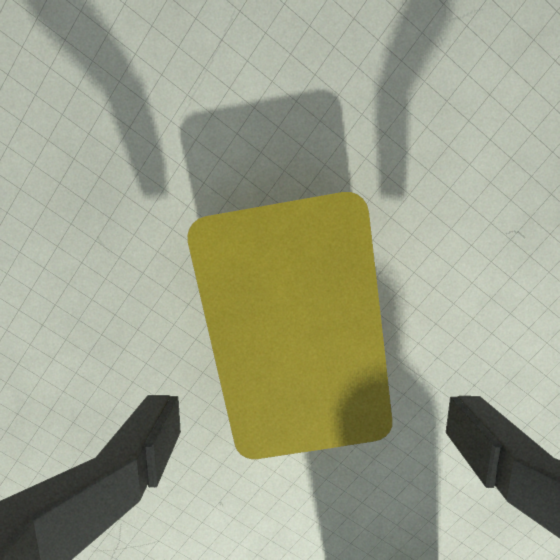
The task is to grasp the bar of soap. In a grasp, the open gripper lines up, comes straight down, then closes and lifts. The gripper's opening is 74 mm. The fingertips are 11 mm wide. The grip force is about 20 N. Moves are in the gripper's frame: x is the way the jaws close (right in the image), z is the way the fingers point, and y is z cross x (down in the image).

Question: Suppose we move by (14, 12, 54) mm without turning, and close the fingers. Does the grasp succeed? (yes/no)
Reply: no
